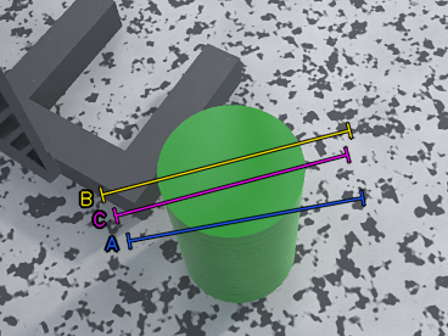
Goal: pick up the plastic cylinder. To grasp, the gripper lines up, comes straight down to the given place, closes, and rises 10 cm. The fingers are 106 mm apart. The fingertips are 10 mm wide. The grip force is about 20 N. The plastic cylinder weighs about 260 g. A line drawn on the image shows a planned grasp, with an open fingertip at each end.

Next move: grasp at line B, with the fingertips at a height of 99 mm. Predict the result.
The fingers miss it, and close on air.
